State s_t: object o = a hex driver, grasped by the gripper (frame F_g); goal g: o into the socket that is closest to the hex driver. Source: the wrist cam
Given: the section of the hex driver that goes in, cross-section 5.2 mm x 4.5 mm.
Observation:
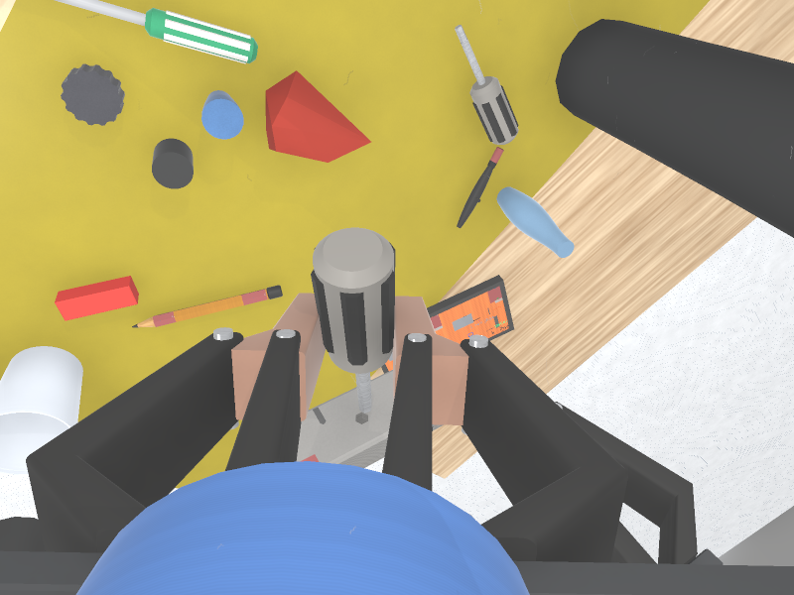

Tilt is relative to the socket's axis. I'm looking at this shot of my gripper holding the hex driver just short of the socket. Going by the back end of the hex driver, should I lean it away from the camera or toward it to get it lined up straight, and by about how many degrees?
Away from the camera, 6°
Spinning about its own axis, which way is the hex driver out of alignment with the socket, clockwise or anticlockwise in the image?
It's out clockwise.
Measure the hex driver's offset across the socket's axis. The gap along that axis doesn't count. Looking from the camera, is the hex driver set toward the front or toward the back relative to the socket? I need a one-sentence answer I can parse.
It is set toward the back.
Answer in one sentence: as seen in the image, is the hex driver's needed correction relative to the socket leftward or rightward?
Its needed correction is leftward.
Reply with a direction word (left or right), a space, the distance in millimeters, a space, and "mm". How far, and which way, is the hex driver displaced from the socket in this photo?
right 1.7 mm
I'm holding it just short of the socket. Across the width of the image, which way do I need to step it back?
To the left.
